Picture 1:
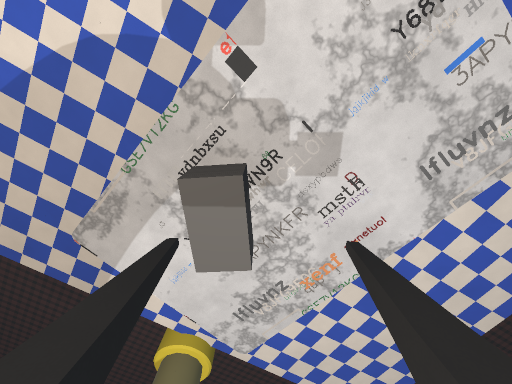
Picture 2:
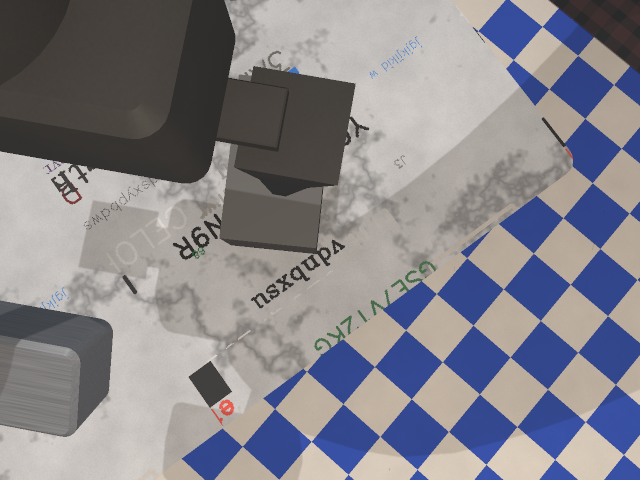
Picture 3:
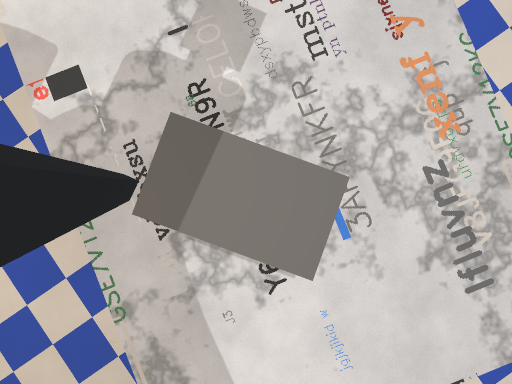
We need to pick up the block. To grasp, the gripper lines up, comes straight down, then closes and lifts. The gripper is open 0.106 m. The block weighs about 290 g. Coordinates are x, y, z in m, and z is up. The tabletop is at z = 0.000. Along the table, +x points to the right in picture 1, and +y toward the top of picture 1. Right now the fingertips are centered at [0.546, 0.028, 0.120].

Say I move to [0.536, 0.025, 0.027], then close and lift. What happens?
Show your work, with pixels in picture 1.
Open fingertips: [202, 194] and [303, 195]
Their height above the table: 0.027 m
Way in: a finger hits the block at [196, 204].
Answer: A finger hits the block on the way in.

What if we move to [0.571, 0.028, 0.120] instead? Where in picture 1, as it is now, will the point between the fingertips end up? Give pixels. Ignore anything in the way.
[300, 243]

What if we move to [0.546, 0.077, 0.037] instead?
[262, 145]
